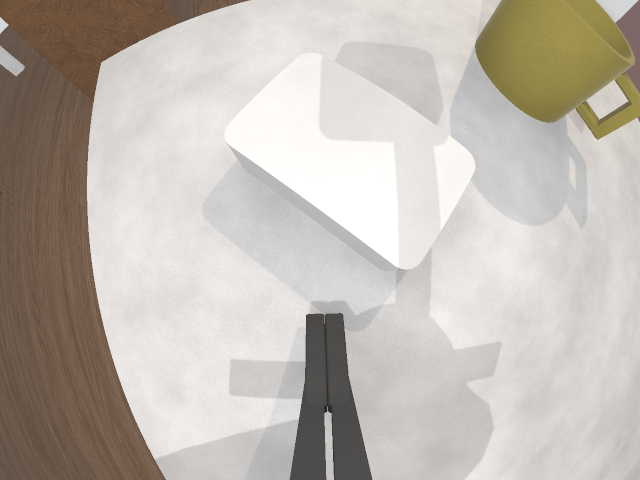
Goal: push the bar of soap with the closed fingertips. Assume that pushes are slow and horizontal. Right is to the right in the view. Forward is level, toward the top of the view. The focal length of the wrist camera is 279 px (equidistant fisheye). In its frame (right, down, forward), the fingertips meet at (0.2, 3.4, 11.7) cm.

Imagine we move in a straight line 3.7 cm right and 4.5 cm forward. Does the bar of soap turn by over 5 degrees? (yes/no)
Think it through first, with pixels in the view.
The push goes from (324, 319) to (405, 217).
In the view, it goes mostly up.
The center of mass is at (350, 156). Projected to the push's height, it's at (348, 164).
The push's line passes right of the center of mass.
Pushing up, right of the center of mass, turns it counterclockwise.
Answer: yes
